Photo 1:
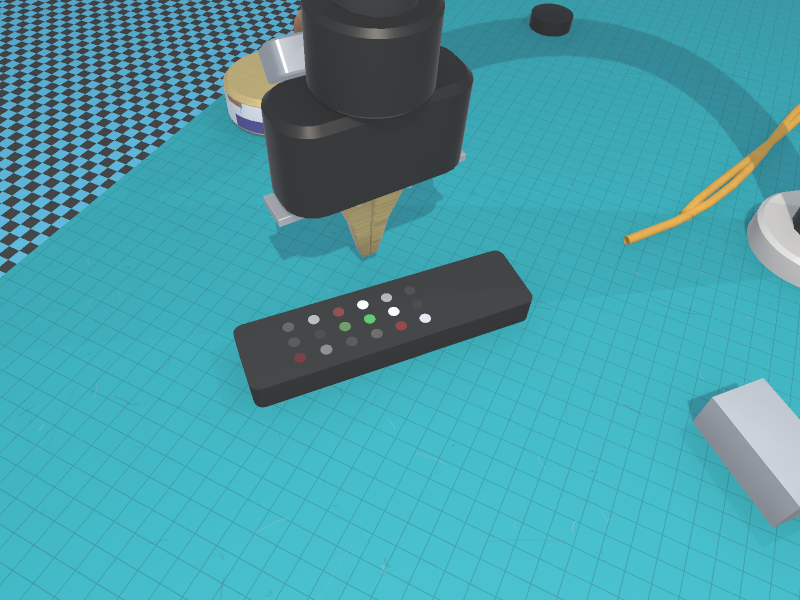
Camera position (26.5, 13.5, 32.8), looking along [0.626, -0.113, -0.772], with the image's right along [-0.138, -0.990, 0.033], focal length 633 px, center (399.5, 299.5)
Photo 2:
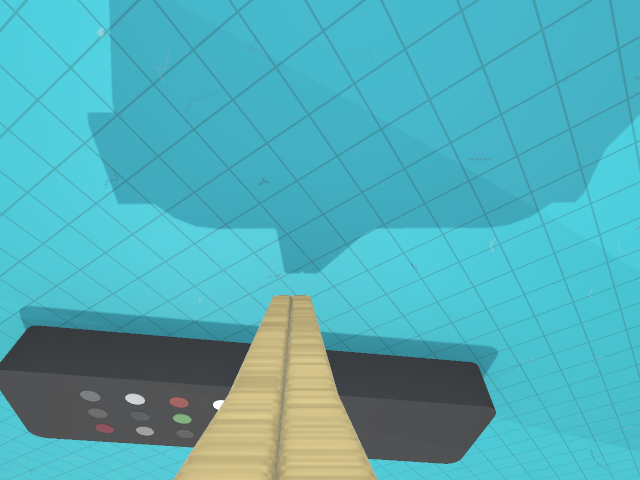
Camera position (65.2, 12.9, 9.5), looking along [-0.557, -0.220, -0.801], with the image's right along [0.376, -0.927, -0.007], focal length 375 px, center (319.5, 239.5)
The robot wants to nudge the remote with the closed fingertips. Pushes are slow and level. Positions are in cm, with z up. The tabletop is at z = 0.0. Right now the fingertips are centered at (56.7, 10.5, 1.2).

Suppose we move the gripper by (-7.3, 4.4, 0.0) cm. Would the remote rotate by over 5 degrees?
Yes.

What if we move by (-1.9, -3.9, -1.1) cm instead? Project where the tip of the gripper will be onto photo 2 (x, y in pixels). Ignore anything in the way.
(371, 339)

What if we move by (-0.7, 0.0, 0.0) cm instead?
(285, 317)
